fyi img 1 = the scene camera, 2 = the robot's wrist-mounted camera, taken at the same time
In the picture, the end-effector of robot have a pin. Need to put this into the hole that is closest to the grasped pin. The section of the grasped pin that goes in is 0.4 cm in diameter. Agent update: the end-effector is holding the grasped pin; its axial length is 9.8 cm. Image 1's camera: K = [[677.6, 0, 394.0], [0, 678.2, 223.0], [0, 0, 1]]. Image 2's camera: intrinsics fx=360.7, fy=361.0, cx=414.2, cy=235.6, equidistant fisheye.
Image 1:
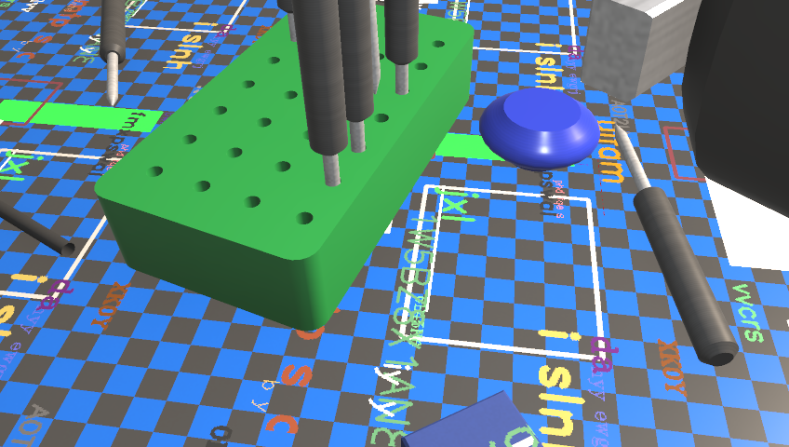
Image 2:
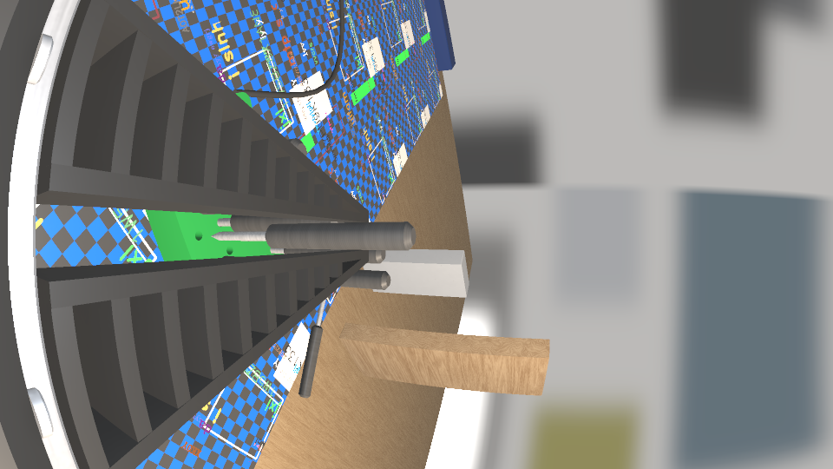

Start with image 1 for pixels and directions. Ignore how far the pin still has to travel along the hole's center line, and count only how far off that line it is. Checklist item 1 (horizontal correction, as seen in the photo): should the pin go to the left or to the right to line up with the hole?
Right

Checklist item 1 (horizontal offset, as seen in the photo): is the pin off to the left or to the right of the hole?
Left

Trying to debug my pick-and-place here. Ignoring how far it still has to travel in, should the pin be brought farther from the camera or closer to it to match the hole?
Closer

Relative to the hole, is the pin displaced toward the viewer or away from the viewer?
Away from the viewer

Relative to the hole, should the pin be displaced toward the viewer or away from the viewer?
Toward the viewer

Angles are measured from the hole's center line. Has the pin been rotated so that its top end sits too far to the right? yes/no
no
